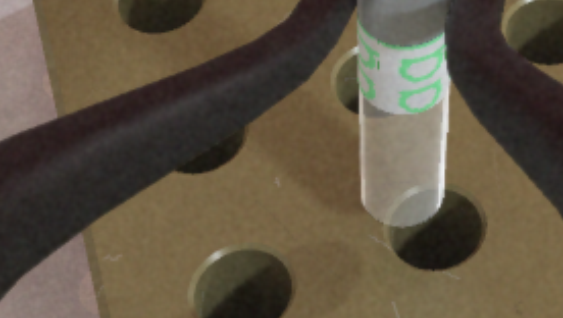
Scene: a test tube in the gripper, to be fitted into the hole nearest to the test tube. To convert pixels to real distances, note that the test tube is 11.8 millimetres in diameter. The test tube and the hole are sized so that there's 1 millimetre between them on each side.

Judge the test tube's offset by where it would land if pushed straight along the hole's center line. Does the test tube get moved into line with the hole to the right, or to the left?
right

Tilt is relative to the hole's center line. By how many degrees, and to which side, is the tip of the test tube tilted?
4° to the left

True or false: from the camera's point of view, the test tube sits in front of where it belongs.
False
